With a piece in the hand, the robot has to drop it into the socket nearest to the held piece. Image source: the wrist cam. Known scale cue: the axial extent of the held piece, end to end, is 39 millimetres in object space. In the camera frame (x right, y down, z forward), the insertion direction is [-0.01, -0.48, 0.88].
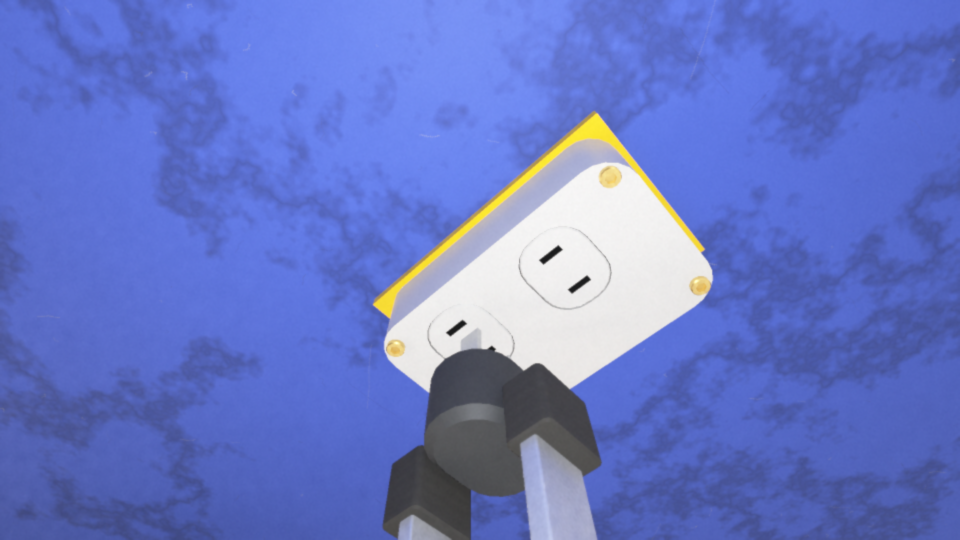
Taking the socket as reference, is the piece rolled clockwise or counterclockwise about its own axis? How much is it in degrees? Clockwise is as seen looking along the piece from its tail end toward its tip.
0.0°
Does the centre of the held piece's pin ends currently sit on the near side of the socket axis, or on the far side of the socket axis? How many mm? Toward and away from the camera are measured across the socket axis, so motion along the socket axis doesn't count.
3.2 mm to the near side
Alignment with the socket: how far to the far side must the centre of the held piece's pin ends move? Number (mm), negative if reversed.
+3.2
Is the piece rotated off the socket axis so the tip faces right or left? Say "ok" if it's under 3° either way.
ok
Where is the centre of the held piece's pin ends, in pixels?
(486, 348)
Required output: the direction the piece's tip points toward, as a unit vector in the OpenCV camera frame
[0.00, -0.49, 0.87]
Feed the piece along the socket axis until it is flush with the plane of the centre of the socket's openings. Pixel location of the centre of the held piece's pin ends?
(485, 331)
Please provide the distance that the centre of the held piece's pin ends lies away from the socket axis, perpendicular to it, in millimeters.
5.4
